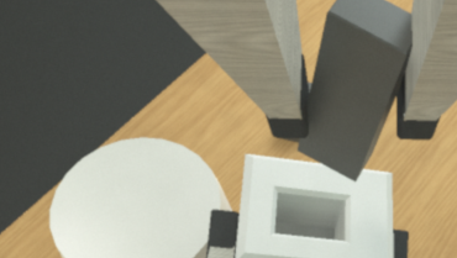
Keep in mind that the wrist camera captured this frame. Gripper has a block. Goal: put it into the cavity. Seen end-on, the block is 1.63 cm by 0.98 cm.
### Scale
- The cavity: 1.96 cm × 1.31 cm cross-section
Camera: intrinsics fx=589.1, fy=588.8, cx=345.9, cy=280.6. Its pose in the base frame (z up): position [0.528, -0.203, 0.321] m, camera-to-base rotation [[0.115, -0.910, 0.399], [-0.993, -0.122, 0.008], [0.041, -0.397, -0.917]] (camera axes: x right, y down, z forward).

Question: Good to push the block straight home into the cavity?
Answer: No. Twist the block 25° counterclockwise, as seen from its rear end. Shift the block 5.8 mm to the near side. Then push it straight in.

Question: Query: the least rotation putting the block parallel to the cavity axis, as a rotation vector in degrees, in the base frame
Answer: [0, 0, 0]

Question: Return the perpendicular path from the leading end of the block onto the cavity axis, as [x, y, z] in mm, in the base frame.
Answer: [-5.6, 1.7, 0.4]

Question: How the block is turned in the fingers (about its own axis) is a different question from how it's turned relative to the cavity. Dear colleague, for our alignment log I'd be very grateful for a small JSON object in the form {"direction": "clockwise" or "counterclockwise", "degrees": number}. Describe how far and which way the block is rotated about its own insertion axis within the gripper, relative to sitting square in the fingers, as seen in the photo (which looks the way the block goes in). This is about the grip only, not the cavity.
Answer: {"direction": "clockwise", "degrees": 25}

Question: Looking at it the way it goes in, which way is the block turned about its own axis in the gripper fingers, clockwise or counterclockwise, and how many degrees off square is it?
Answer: 25° clockwise

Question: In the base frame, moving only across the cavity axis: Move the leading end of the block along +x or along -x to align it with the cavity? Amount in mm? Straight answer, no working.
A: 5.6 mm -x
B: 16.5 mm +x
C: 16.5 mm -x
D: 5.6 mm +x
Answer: A

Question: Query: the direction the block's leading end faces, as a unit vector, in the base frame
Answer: [-0.01, 0.16, -0.99]

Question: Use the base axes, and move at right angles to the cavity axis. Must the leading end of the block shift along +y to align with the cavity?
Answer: Yes
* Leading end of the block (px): [334, 153]
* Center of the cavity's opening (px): [311, 214]
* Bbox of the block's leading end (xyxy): [296, 124, 371, 183]
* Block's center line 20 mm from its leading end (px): [351, 100]
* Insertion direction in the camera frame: [-0.20, 0.38, 0.90]
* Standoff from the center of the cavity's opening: 22.2 mm
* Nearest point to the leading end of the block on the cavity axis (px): [325, 170]
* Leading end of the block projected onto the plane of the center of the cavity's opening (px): [320, 198]
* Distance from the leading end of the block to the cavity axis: 5.9 mm
